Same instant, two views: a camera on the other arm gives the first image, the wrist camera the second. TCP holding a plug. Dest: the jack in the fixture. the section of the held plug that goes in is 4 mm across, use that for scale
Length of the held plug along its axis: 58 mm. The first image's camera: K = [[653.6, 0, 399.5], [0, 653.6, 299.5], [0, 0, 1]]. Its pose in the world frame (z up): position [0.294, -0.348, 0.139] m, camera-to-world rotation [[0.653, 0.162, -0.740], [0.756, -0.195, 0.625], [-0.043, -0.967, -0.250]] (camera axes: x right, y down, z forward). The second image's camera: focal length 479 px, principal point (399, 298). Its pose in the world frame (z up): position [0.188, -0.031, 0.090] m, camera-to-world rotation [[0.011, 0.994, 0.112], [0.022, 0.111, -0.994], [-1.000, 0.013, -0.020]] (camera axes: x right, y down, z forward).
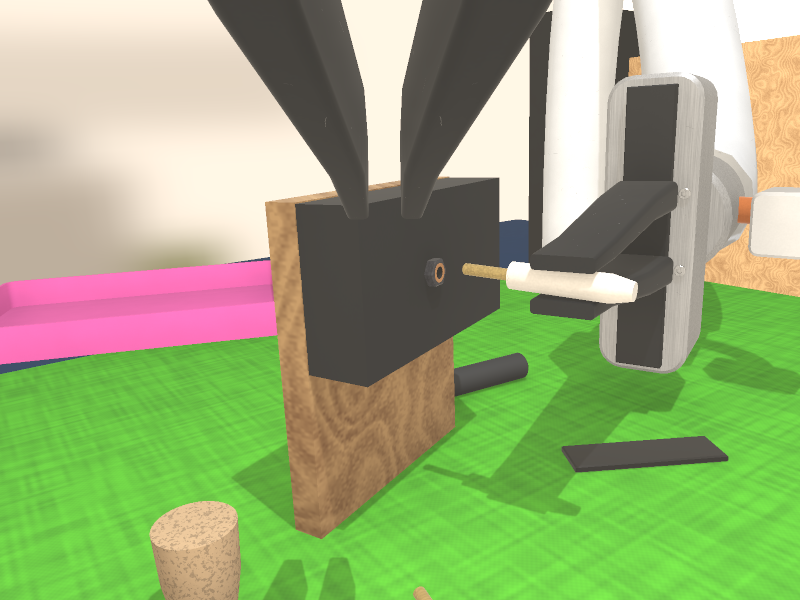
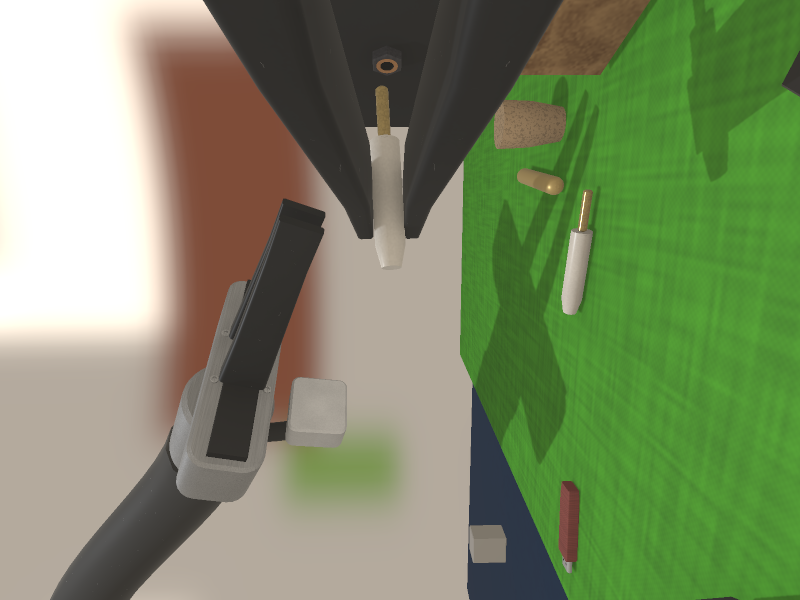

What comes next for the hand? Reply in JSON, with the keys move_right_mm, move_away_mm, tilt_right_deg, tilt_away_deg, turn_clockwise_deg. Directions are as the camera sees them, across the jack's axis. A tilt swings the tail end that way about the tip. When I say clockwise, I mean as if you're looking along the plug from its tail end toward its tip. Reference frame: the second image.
{"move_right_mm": 1.8, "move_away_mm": 1.5, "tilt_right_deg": -2, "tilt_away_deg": -2, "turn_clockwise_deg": 0}
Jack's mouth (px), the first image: (439, 272)
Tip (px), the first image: (463, 268)
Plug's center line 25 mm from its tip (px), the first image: (531, 277)
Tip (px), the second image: (381, 88)
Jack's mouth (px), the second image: (387, 66)
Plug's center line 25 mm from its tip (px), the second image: (385, 163)
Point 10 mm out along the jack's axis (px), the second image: (387, 94)
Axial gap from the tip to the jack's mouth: 8.8 mm
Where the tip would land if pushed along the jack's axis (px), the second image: (381, 63)
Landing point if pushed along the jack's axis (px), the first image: (441, 266)
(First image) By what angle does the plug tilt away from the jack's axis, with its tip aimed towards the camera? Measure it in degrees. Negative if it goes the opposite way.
-1
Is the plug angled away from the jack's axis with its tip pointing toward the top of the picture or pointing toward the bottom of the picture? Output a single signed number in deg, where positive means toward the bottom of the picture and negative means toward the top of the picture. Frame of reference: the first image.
-3
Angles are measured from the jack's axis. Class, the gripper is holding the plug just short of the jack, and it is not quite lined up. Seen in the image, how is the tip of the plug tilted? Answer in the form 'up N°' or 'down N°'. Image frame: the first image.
up 3°
